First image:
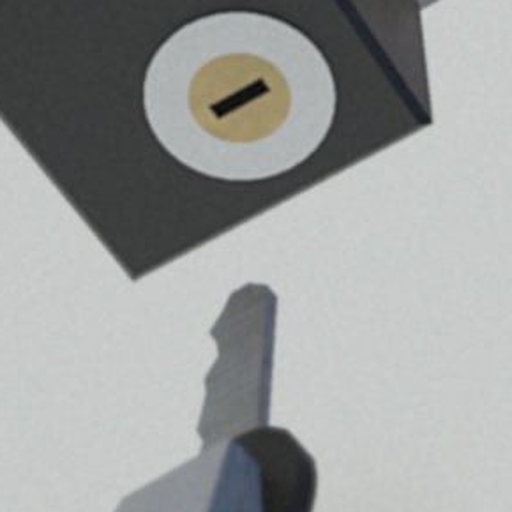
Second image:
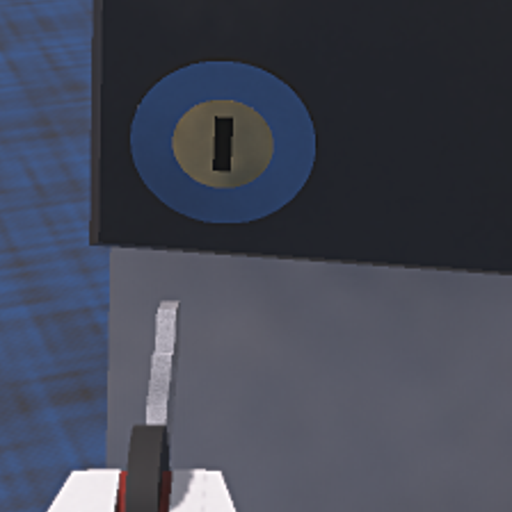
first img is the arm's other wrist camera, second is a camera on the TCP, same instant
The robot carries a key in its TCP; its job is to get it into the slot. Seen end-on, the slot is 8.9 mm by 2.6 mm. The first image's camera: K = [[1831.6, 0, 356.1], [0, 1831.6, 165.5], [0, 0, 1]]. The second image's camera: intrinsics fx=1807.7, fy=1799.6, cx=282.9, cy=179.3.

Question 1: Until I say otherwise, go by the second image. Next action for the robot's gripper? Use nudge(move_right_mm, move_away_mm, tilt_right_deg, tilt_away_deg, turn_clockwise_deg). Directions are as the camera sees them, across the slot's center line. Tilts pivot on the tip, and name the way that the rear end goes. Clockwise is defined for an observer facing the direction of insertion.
nudge(3.7, -0.5, -2, 0, 4)
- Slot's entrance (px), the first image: [239, 98]
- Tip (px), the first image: [245, 293]
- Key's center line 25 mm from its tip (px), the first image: [232, 420]
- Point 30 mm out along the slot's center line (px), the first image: [231, 213]
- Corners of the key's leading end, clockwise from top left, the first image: [231, 292], [248, 282], [259, 294], [242, 305]
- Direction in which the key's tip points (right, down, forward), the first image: [0.00, -0.49, 0.87]
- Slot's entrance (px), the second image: [223, 144]
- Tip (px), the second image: [170, 310]
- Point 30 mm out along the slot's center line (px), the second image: [208, 254]
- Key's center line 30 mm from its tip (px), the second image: [155, 462]
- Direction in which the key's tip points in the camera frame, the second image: [0.00, -0.49, 0.87]
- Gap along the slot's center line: 43.4 mm
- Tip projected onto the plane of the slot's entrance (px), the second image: [197, 143]
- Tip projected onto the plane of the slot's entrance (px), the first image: [254, 117]
